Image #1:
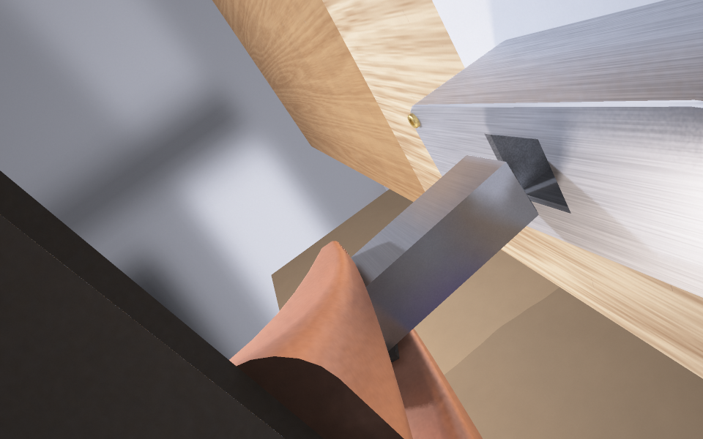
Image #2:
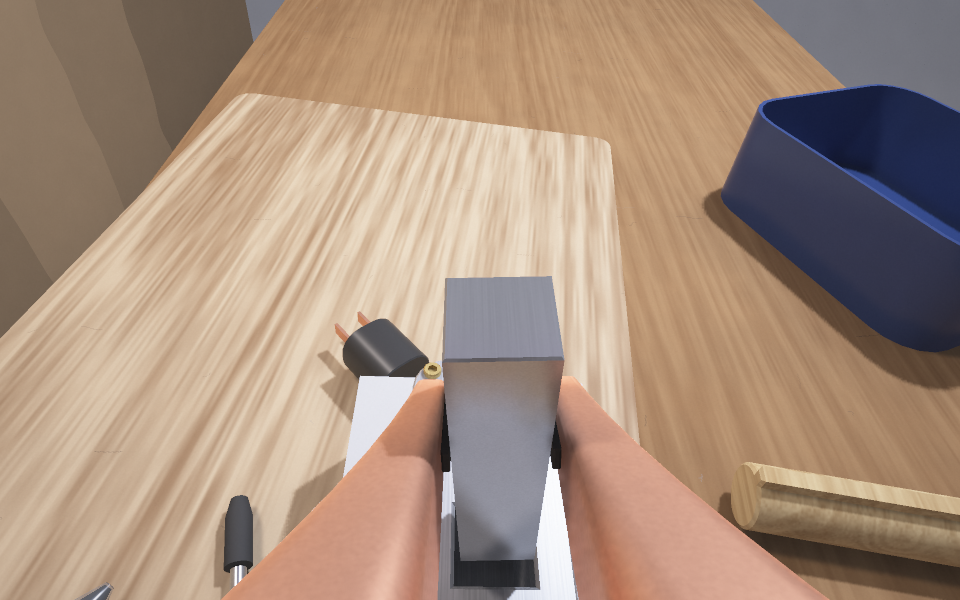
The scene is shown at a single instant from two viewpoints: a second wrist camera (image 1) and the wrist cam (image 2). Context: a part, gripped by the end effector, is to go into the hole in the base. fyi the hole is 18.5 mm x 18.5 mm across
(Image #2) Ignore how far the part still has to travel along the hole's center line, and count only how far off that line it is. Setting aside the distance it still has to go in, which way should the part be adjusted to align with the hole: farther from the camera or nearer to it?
Nearer
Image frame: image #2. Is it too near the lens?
No
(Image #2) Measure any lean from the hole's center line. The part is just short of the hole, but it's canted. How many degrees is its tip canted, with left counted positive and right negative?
-5°
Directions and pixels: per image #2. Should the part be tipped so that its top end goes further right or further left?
right
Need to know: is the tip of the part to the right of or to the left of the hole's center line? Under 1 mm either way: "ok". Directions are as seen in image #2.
ok
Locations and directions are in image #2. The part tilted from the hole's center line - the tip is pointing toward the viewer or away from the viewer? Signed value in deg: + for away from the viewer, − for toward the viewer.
+2
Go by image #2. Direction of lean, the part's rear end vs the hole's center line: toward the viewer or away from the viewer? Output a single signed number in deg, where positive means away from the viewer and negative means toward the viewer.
-2
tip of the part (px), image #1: [502, 182]
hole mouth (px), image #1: [525, 171]
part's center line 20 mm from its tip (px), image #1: [441, 236]
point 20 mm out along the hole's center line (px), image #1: [459, 220]
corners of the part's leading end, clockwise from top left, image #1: [467, 154], [507, 160], [539, 213], [497, 200]
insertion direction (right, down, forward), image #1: [0.81, -0.59, 0.07]
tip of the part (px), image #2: [496, 524]
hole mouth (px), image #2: [493, 543]
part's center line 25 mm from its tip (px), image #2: [497, 472]
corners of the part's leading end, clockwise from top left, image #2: [461, 491], [528, 490], [534, 560], [460, 561]
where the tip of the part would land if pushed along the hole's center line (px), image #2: [493, 534]
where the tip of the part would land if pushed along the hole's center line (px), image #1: [519, 169]
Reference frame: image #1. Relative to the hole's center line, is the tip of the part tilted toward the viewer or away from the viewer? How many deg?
1° toward
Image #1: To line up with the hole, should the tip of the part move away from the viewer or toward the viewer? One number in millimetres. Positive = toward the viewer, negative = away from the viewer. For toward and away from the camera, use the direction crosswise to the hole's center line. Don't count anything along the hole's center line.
+1.9
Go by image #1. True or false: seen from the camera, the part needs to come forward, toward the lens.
True
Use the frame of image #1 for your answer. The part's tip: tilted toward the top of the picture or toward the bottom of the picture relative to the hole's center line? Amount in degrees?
5° up
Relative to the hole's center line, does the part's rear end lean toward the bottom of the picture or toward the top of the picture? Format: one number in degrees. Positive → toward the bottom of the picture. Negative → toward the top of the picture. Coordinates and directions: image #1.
+5
